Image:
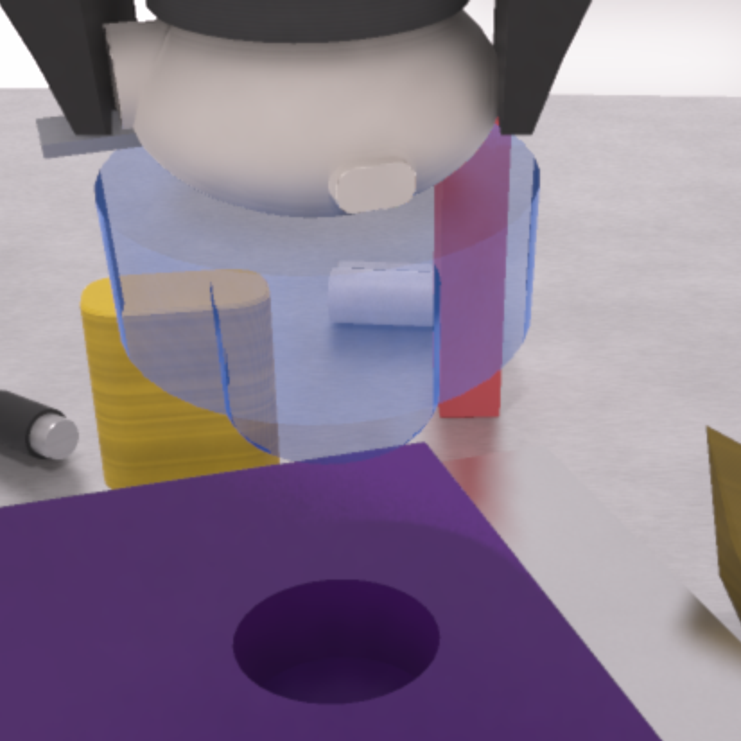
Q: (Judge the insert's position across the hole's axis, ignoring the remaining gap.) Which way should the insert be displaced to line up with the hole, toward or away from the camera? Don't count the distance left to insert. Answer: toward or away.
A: toward

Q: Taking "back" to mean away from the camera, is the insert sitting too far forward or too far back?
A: too far back

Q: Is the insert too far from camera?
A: Yes

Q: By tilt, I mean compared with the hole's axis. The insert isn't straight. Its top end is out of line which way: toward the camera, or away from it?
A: toward
